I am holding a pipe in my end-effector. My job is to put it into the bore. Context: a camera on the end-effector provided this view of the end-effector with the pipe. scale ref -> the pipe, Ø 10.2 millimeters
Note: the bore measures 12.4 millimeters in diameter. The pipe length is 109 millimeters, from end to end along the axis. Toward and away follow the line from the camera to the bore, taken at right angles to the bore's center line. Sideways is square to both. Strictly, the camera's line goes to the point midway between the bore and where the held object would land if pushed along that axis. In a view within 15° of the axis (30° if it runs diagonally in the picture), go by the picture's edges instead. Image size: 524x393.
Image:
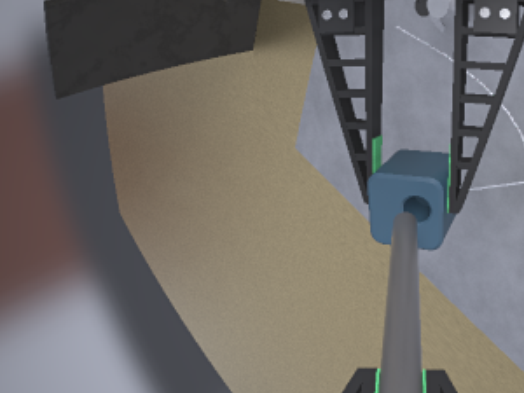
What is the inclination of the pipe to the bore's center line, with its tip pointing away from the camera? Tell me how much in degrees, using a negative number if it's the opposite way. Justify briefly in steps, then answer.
Tip at [405, 223]
50 mm back along its center line: [403, 283]
If it were straight, that would be at [360, 289]
The difference has a component of 24.8 px nearer to the camera
At about 2.34 px/mm, that's 24.8 / 2.34 = 10.6 mm
Its back end leans asin(10.6 / 50) = 12° that way, so its tip points further from the camera
=> +12

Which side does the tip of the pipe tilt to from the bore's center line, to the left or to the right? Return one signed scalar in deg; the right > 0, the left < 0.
-12

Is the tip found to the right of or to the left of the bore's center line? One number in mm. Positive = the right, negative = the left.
-0.8

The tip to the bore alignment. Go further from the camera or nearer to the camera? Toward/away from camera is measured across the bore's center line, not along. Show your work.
Tip at [405, 223], bore at [416, 210]
Gap along the axis ≈ 9.2 mm
Pushed straight in, it lands at [411, 214]
Its miss has a component of 5.6 px further from the camera
Scale that way ≈ 1.99 px/mm
Offset = 5.6 / 1.99 = 2.8 mm
=> nearer

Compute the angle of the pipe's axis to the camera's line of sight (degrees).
23 degrees

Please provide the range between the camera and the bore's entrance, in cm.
20.2 cm
